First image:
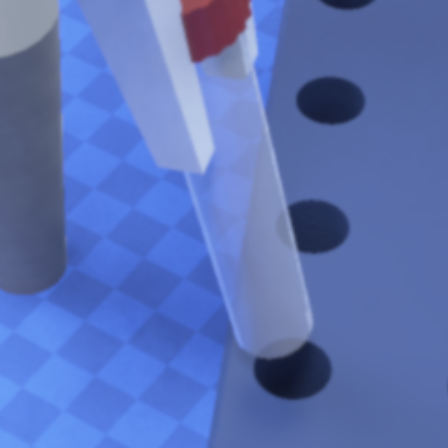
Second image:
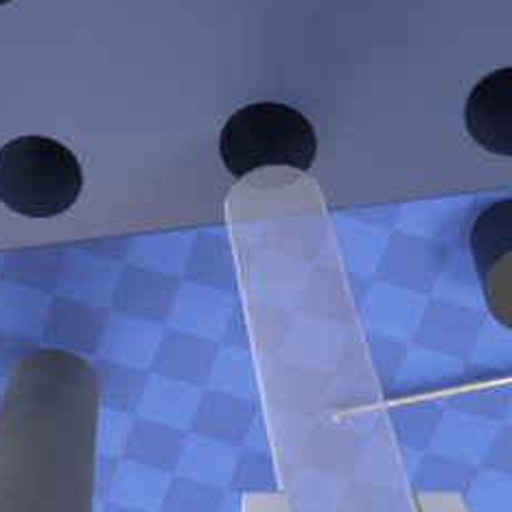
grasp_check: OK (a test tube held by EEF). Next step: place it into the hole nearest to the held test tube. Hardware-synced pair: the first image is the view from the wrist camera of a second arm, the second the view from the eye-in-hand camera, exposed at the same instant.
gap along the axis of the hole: 10.7 mm
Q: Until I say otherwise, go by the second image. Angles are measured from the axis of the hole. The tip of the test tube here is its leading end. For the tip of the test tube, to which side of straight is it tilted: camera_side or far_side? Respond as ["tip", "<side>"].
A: ["tip", "camera_side"]
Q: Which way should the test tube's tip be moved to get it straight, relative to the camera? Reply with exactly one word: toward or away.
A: away
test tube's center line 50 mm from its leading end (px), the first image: (221, 134)
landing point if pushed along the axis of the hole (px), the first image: (272, 366)
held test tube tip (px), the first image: (274, 328)
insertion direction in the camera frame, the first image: [0.01, 0.51, 0.86]
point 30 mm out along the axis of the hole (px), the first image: (299, 254)
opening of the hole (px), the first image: (292, 368)
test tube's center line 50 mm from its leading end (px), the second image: (339, 472)
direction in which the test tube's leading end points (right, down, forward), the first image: [0.20, 0.43, 0.88]
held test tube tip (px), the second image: (272, 201)
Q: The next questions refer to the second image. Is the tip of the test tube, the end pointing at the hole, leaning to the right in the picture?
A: No
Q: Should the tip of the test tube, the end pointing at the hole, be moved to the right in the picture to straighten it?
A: Yes
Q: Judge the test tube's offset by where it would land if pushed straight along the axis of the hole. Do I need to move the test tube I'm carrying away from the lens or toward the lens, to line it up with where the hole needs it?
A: I need to move it toward the lens.
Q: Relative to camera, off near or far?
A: Far
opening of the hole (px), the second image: (267, 145)
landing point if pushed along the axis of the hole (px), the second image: (271, 167)
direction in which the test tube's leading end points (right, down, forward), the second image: [-0.01, -0.52, 0.86]
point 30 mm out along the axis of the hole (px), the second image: (270, 247)
